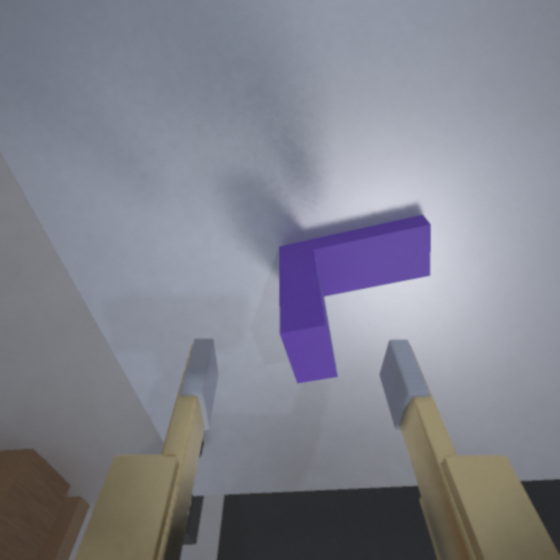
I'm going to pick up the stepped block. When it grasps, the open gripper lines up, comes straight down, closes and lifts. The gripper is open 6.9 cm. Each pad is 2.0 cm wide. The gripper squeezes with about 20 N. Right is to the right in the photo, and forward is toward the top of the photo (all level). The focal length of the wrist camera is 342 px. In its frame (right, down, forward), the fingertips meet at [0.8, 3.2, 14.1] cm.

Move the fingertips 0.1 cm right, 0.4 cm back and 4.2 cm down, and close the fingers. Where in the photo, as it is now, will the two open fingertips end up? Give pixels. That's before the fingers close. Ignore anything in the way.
[230, 300] and [363, 301]

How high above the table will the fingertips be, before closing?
3.6 cm

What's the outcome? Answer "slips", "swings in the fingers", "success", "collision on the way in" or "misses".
success

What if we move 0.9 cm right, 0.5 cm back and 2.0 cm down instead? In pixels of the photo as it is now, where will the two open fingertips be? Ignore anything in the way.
[244, 331] and [391, 331]

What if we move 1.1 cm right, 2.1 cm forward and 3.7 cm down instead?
[247, 264] and [396, 265]
